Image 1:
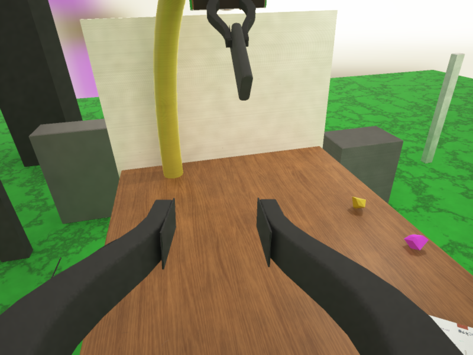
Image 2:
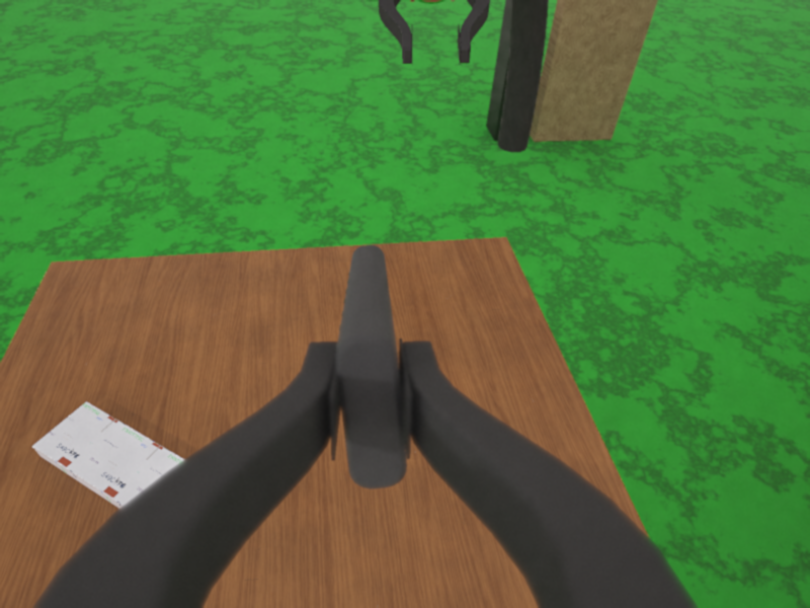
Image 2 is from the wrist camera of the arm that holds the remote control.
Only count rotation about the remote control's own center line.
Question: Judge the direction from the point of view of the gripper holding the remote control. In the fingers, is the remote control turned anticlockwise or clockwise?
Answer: anticlockwise
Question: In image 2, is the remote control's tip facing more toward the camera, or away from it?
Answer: away
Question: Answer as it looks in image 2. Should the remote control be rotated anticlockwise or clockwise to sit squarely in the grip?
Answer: clockwise
